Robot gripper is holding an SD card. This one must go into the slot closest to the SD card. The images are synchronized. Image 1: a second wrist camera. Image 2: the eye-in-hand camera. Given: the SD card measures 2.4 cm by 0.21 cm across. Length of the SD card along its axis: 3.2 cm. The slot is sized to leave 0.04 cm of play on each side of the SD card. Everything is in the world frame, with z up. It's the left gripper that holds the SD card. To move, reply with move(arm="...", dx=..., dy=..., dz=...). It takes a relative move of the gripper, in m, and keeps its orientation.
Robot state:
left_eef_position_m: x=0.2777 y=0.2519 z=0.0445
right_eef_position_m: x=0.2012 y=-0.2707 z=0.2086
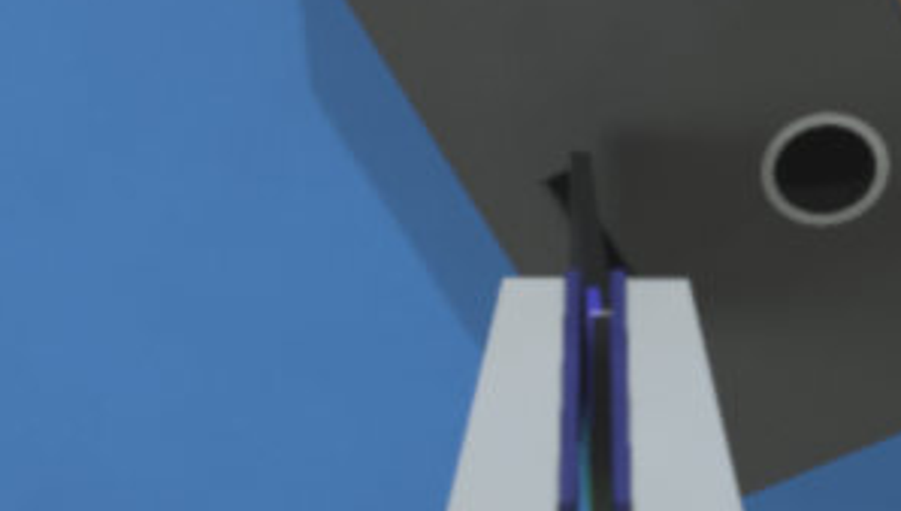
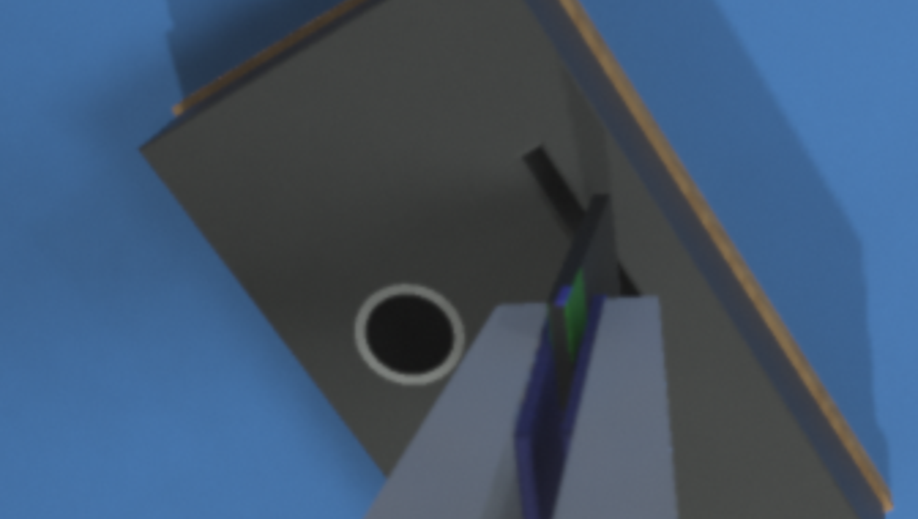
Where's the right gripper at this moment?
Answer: x=0.2012 y=-0.2707 z=0.2086
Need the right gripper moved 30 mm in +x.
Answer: move(arm="right", dx=0.0300, dy=0.0000, dz=0.0000)
